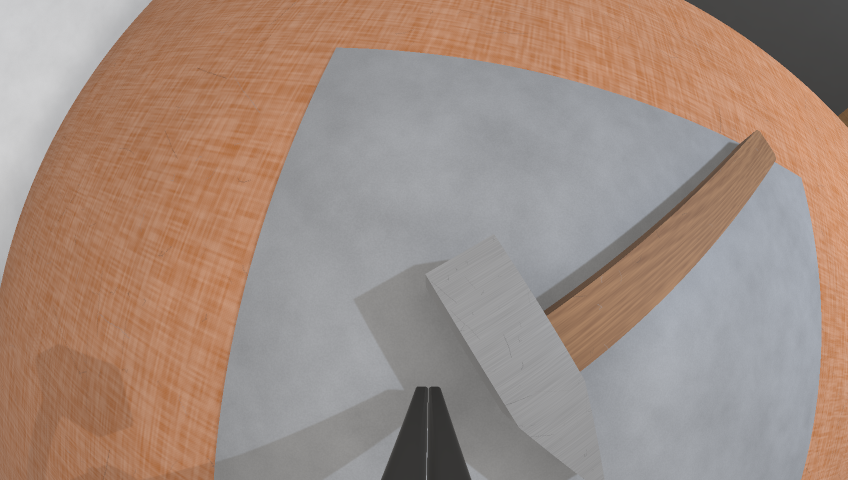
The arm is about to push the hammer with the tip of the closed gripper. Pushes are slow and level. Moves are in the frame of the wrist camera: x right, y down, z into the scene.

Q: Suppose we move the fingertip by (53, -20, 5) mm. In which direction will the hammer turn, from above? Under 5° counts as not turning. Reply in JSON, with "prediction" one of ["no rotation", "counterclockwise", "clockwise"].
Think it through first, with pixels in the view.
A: The push goes from (428, 397) to (553, 341).
In the view, it goes mostly right.
The center of mass is at (548, 340).
The push's line passes through the center of mass.
Pushing right, through the center of mass, slides it with almost no turn.
Answer: {"prediction": "no rotation"}
